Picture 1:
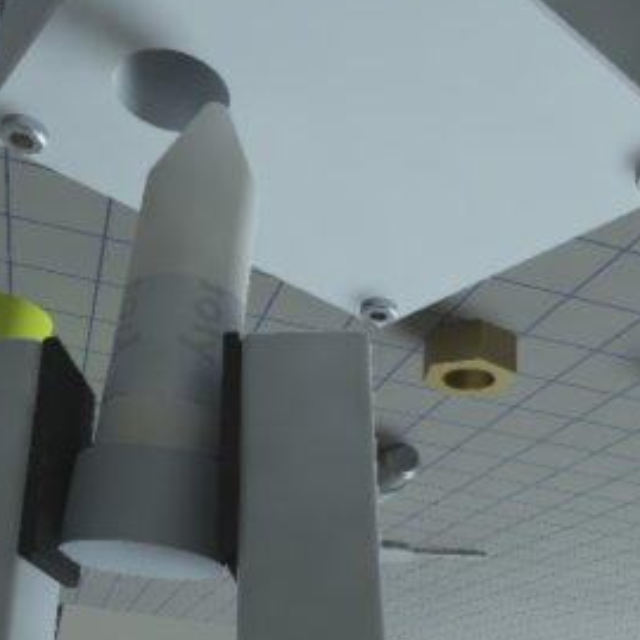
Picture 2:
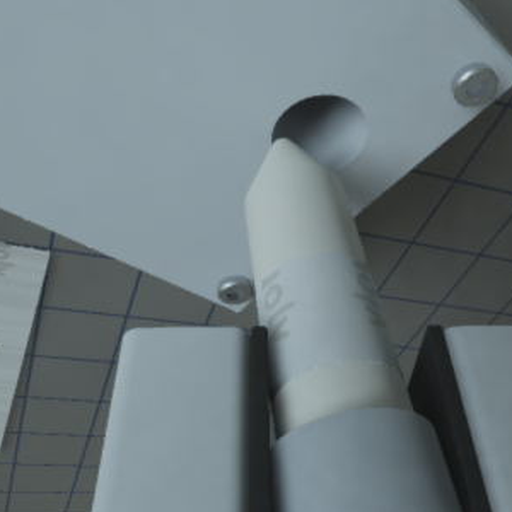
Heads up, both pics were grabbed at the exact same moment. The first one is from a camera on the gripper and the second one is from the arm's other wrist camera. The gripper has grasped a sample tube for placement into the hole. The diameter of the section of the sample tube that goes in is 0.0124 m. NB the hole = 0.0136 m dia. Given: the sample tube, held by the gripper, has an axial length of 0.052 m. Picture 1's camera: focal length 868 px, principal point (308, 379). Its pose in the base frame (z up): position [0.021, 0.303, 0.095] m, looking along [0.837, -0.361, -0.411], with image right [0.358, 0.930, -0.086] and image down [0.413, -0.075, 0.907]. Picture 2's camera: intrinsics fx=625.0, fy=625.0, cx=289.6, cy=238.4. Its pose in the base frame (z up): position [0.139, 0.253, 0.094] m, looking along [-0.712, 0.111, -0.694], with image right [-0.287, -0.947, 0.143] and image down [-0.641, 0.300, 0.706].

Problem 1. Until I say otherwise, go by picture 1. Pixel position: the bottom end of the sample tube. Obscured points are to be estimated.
(216, 111)
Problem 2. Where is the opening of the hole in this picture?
(171, 92)
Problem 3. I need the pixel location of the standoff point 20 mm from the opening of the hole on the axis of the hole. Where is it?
(143, 238)
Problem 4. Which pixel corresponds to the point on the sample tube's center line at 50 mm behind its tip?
(144, 542)
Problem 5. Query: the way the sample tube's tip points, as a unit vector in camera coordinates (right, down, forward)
[0.09, -0.91, 0.41]
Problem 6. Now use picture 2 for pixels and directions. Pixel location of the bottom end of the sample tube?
(282, 147)
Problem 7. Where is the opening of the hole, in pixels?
(319, 137)
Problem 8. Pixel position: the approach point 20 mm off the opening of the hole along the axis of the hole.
(350, 239)
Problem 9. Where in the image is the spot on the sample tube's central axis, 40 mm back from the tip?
(342, 418)
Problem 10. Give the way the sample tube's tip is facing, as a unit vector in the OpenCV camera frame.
[-0.14, -0.71, 0.69]
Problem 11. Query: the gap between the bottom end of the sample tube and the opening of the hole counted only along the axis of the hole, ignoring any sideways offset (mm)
2.3 mm
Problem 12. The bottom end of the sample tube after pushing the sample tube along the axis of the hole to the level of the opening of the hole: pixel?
(280, 137)
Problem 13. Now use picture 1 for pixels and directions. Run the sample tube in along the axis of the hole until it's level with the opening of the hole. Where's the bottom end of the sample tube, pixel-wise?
(218, 96)
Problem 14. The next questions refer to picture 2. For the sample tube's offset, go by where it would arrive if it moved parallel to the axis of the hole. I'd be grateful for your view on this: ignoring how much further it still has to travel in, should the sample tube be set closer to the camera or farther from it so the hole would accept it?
farther
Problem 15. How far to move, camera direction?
1.6 mm away from the camera.
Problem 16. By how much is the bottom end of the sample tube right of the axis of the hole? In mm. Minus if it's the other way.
-5.2
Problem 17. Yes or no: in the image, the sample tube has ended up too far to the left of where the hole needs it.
Yes
